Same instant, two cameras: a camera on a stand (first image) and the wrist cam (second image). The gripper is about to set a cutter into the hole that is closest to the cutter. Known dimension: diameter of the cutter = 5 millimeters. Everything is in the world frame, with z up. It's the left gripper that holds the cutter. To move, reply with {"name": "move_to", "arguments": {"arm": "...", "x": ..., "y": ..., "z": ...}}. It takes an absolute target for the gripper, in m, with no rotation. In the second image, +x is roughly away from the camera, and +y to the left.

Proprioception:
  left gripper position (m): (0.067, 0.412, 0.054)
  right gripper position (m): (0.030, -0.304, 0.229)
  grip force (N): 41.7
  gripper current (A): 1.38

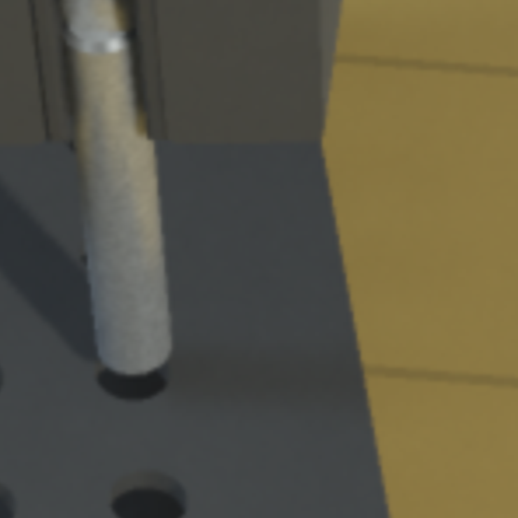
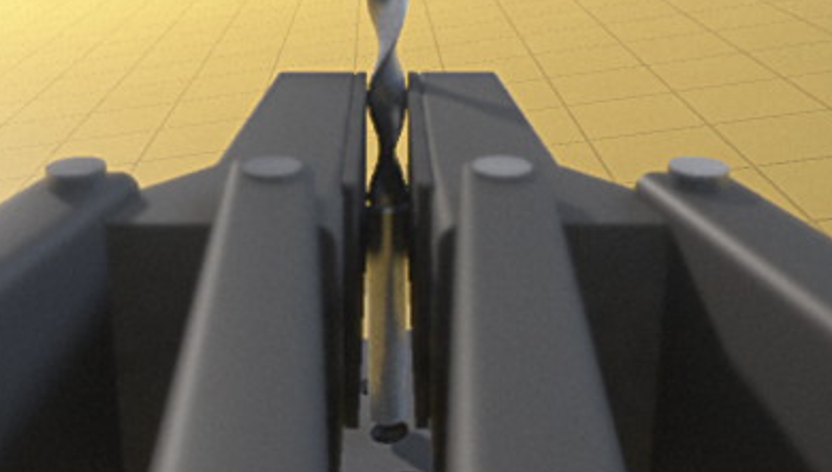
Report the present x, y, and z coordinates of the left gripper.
(0.067, 0.412, 0.054)

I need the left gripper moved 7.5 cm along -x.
{"name": "move_to", "arguments": {"arm": "left", "x": -0.008, "y": 0.412, "z": 0.054}}
